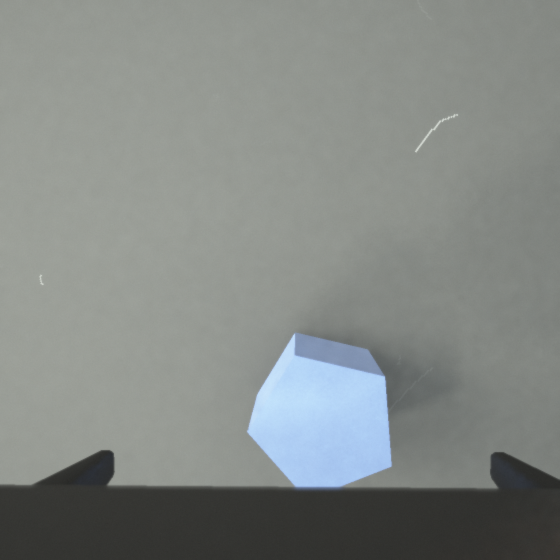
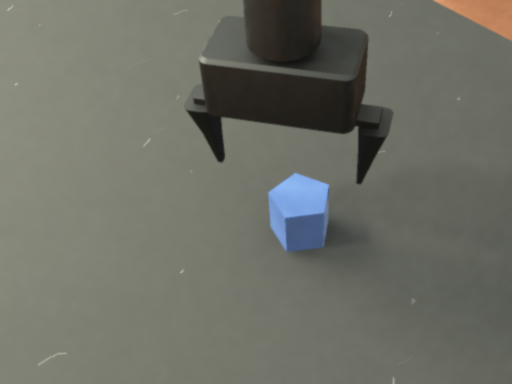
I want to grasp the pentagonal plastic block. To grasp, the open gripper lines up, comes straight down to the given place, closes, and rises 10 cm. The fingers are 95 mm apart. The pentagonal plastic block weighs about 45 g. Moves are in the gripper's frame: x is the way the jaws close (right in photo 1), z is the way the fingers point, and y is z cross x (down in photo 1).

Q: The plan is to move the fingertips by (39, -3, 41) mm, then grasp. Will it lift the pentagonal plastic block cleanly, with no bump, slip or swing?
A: No.
